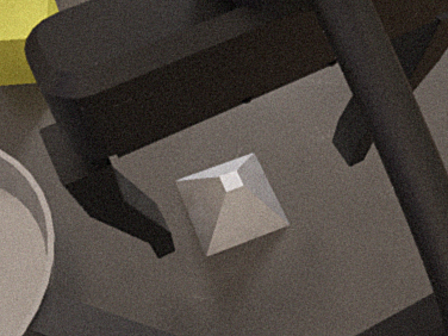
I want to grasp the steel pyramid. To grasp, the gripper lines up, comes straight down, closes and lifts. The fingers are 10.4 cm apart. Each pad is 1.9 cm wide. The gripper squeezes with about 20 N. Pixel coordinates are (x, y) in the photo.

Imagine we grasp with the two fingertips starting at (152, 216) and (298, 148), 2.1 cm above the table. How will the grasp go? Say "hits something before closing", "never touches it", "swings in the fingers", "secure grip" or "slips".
slips
